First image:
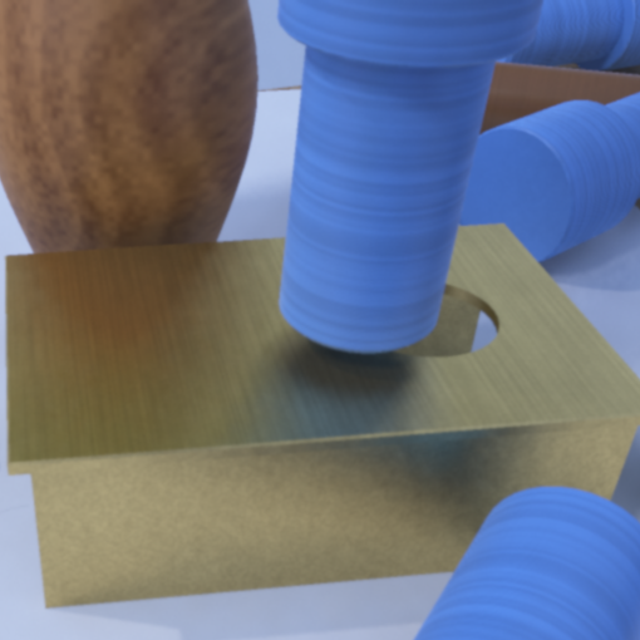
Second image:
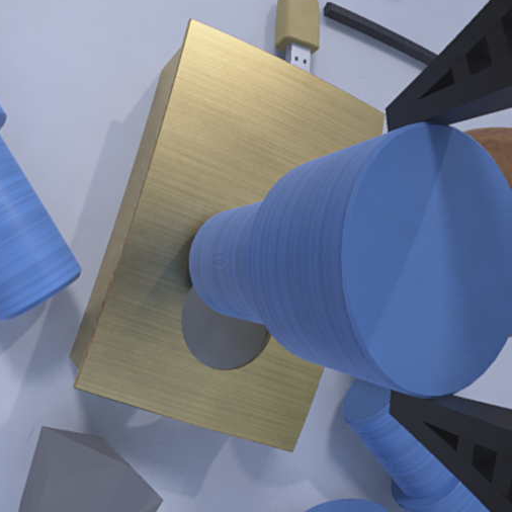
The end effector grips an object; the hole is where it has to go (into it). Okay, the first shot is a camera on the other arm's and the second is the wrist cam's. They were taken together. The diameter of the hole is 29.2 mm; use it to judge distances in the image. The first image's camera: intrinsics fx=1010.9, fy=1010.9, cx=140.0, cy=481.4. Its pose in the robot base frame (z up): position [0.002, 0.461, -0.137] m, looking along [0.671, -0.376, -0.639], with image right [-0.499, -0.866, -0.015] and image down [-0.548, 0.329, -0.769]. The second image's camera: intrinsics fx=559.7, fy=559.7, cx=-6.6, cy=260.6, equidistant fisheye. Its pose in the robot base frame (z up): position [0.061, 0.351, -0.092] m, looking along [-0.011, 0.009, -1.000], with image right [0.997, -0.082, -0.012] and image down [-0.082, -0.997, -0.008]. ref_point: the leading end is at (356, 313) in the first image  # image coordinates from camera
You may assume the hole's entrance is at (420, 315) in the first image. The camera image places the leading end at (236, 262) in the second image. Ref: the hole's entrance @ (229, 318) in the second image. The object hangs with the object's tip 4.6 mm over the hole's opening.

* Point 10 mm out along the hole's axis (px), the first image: (429, 268)
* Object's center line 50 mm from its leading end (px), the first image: (403, 29)
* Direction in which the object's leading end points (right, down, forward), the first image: [0.00, 0.75, 0.66]
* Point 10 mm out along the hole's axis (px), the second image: (244, 322)
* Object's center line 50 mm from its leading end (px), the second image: (334, 261)
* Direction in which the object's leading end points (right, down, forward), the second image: [0.04, 0.01, 1.00]
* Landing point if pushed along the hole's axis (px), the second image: (230, 263)
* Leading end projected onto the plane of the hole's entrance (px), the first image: (353, 334)

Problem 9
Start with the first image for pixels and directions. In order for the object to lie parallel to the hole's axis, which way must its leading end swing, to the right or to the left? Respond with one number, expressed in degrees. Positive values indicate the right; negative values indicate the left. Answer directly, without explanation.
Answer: 1

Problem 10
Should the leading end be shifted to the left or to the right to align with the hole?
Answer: Right

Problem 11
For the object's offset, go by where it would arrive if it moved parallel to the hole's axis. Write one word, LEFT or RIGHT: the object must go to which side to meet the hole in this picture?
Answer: RIGHT

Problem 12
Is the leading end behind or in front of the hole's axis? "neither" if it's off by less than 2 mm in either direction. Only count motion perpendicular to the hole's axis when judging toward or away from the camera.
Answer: In front

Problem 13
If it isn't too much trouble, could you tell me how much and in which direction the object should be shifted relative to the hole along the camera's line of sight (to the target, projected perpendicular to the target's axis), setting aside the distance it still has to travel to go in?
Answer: 10.0 mm away from the camera

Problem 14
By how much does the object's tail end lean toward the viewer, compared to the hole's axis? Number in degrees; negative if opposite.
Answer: 1

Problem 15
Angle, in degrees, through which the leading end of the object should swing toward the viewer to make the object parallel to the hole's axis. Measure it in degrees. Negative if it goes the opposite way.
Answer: 1
